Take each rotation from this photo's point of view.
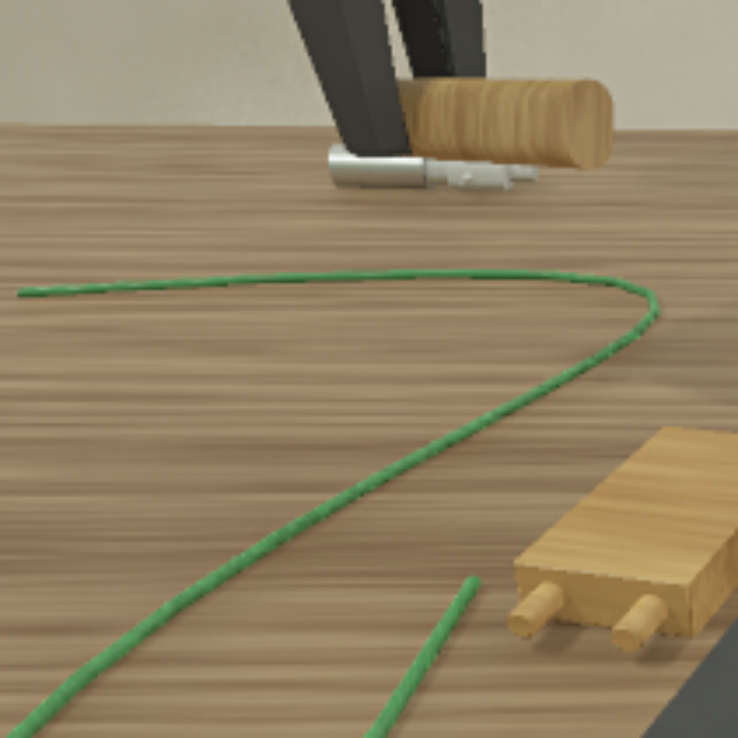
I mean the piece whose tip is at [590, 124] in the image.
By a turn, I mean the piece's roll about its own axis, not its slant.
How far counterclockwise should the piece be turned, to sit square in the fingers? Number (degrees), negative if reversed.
15
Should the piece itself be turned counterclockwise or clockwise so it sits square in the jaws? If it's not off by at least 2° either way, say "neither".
counterclockwise
